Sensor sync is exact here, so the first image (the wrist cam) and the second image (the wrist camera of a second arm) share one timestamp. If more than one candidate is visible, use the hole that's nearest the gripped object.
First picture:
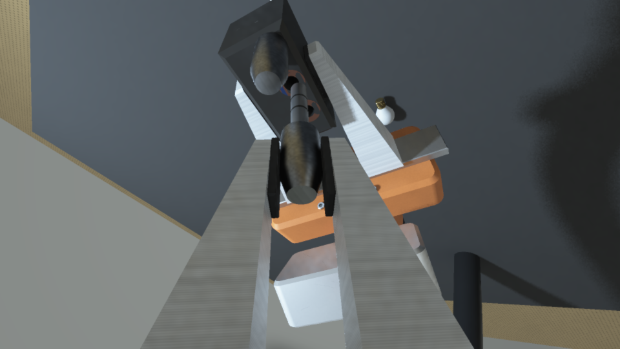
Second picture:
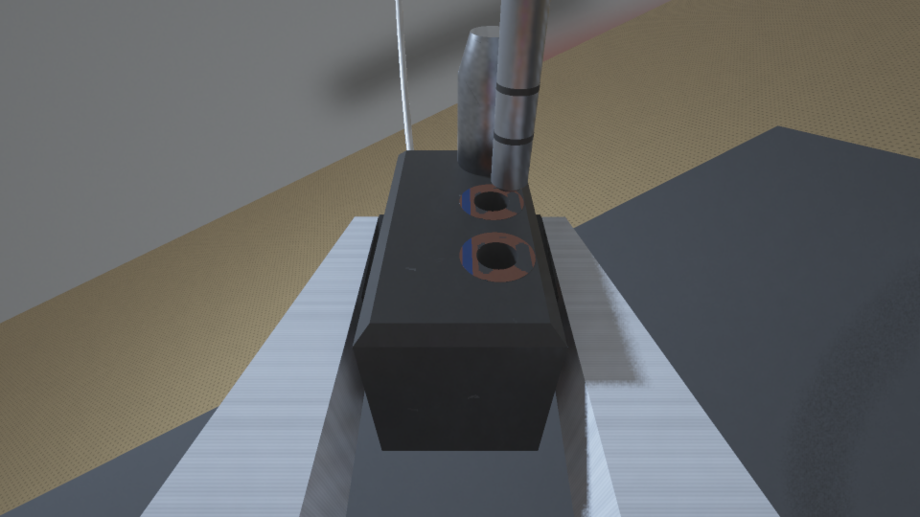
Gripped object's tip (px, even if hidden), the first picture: (298,88)
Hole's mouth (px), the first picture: (291,83)
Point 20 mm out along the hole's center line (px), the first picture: (291,111)
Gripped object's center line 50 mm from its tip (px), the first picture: (301,182)
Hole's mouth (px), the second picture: (491,201)
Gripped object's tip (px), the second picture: (508,185)
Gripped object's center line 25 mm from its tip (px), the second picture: (523,23)
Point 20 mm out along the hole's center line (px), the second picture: (498,90)
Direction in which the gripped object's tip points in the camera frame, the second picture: [0.00, 0.75, 0.66]
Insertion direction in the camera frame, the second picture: [0.00, 0.75, 0.66]
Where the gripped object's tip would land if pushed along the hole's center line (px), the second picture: (507,205)
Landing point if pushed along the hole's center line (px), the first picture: (298,83)
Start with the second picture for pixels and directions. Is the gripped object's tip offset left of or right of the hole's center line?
Right
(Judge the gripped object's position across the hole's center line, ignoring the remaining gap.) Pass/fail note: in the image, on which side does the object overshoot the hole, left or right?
Right
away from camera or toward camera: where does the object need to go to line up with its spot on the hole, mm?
away from camera, 1.0 mm
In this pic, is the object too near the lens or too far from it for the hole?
Too near
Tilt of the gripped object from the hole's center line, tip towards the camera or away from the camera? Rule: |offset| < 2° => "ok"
ok
